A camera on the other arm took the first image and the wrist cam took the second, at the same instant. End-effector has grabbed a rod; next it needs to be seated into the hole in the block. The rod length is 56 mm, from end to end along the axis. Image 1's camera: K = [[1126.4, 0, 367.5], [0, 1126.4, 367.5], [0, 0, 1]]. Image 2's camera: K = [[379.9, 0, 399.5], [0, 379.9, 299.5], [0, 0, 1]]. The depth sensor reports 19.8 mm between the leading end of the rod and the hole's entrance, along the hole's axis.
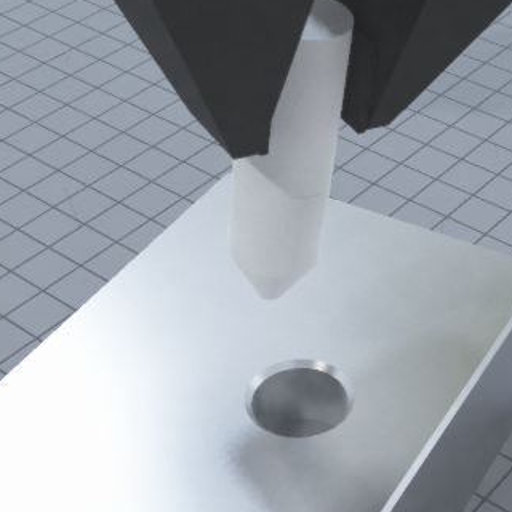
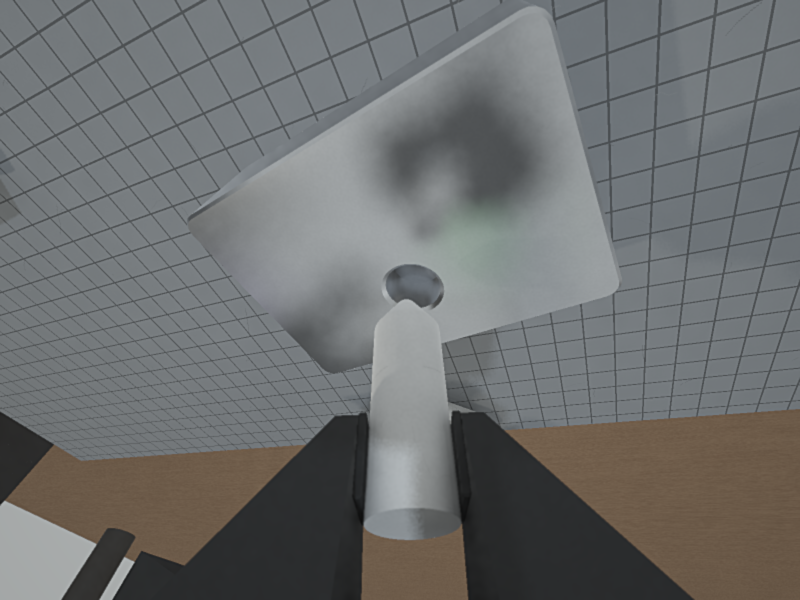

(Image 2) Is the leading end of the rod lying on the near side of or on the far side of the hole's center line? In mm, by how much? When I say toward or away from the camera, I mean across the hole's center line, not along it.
near side, 9.9 mm
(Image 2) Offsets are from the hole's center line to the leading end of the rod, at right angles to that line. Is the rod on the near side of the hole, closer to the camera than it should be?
Yes
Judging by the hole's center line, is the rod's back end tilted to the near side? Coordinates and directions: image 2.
no
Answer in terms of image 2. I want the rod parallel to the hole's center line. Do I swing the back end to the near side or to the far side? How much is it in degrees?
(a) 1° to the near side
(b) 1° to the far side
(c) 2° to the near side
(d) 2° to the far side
c
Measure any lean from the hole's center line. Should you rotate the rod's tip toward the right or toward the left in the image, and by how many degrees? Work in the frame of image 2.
Toward the right, 8°
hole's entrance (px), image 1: (299, 397)
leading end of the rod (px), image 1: (269, 291)
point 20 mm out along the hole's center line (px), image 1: (294, 321)
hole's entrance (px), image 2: (412, 289)
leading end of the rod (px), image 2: (406, 305)
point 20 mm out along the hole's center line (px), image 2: (405, 331)
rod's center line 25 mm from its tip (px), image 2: (408, 379)
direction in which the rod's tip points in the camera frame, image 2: [-0.01, -0.68, 0.73]
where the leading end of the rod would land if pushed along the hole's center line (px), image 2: (413, 265)
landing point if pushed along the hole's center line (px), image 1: (275, 366)
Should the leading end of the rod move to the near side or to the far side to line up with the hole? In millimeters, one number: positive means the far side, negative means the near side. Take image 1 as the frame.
-9.0
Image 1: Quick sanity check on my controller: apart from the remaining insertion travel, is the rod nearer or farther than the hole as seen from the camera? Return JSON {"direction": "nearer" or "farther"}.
{"direction": "farther"}
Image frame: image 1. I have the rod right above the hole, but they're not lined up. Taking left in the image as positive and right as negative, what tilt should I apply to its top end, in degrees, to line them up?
8°
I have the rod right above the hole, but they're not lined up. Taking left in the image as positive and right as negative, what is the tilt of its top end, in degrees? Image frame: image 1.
-8°
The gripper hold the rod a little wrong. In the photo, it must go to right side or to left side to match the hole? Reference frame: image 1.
Right side
